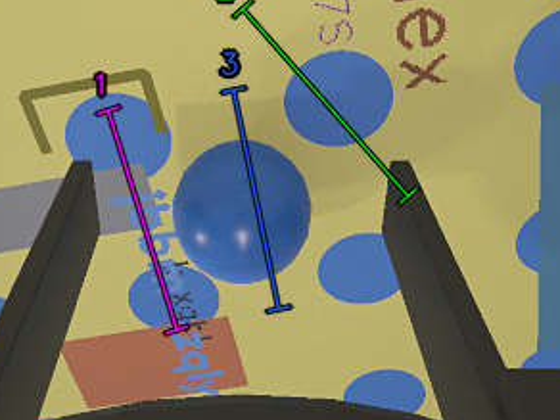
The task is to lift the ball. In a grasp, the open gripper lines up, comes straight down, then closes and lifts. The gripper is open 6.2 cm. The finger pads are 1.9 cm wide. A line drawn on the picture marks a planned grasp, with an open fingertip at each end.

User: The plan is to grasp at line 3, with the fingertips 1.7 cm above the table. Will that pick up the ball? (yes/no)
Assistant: yes
